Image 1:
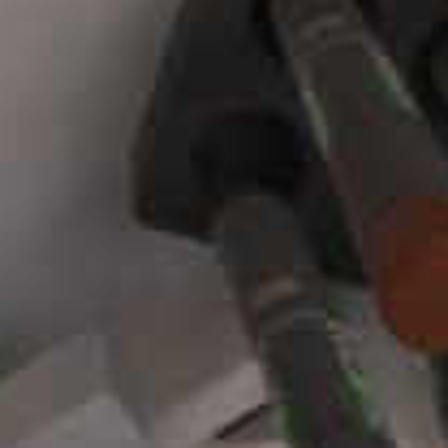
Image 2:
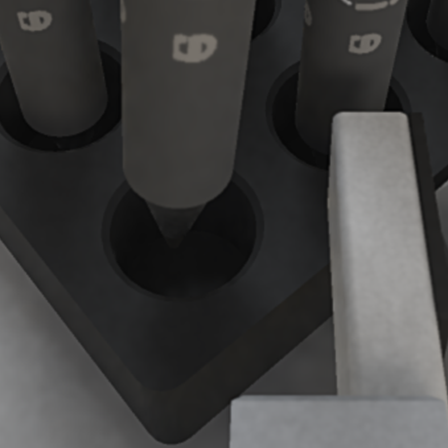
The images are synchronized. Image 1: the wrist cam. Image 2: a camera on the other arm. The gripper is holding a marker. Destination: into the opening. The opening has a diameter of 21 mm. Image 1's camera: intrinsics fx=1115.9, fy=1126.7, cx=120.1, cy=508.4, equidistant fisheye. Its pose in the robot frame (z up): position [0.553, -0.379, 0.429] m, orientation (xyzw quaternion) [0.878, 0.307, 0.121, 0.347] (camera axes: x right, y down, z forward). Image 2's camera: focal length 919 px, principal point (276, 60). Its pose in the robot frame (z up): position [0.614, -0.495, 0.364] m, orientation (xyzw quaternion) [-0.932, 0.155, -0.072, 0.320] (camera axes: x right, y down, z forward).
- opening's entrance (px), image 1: (251, 165)
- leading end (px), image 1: (229, 175)
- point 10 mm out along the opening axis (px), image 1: (256, 190)
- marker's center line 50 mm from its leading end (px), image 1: (297, 338)
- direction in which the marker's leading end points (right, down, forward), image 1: [-0.11, -0.69, 0.71]
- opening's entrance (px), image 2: (183, 225)
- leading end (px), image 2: (173, 244)
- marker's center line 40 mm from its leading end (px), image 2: (185, 43)
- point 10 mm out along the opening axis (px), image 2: (179, 189)
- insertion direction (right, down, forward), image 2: [-0.03, 0.62, 0.78]
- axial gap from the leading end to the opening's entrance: 0.19 cm
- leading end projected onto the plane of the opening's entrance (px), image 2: (174, 250)
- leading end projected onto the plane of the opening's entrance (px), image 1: (228, 171)

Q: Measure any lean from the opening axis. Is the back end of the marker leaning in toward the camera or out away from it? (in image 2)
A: away

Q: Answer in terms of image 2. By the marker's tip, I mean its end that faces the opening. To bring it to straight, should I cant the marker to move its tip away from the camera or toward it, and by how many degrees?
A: Tip away from the camera, 4°

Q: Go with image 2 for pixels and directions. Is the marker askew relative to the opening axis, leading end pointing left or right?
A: left

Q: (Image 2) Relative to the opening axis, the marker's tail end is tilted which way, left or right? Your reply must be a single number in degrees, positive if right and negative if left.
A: 5

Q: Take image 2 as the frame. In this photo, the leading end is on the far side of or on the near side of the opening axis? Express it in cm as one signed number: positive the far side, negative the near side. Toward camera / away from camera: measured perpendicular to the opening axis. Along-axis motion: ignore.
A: -0.38

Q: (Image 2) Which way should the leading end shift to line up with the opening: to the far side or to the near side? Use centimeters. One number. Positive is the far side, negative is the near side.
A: 0.38
